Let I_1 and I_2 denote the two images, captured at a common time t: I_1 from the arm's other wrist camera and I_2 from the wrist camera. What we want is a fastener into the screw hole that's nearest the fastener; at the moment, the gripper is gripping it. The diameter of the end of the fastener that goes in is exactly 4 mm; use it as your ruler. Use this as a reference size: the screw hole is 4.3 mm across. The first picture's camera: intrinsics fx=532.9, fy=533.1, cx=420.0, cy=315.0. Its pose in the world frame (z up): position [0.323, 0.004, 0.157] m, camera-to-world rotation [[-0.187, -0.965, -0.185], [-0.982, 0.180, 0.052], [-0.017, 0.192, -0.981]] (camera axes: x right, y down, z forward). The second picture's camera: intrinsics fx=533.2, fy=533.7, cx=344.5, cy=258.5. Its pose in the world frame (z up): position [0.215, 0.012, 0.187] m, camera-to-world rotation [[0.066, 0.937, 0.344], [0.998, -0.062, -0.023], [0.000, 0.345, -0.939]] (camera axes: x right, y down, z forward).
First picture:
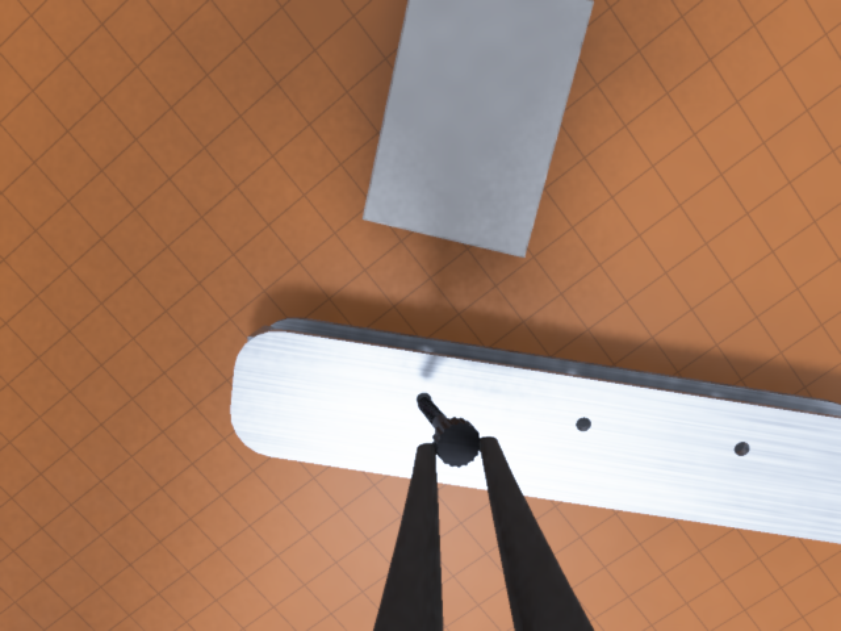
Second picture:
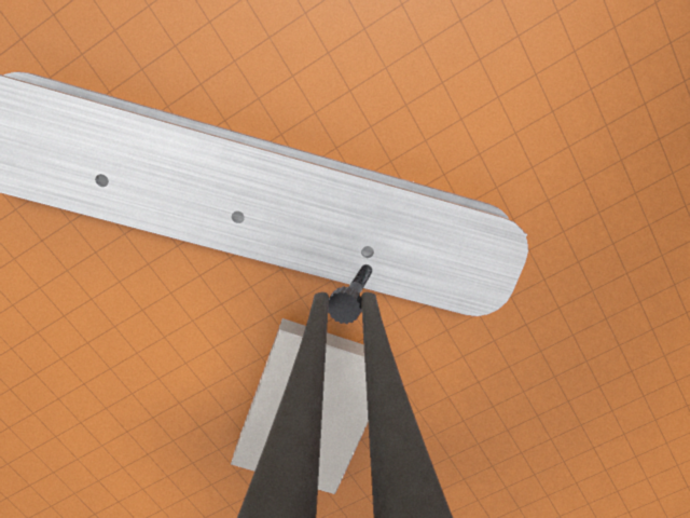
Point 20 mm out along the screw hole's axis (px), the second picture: (370, 274)
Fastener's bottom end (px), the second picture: (366, 269)
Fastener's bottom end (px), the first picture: (424, 403)
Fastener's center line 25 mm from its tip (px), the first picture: (454, 439)
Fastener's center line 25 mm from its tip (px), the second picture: (346, 303)
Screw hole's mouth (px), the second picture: (367, 252)
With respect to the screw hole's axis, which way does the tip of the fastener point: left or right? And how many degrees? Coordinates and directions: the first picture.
Left, 15°
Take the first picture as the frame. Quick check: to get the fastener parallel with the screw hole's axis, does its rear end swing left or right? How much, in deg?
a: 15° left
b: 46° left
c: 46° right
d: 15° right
a
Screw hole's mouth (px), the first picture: (423, 399)
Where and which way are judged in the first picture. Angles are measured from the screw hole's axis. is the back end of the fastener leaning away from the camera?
no
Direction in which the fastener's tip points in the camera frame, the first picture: [-0.24, -0.14, 0.96]
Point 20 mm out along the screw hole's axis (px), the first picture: (423, 429)
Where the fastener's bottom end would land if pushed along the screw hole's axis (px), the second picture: (365, 258)
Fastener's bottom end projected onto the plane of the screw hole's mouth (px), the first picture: (425, 391)
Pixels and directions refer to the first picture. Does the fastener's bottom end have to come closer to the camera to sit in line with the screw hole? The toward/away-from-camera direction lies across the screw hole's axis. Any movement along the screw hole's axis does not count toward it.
No
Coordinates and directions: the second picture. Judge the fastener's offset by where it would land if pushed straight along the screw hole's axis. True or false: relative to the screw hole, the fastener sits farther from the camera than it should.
True
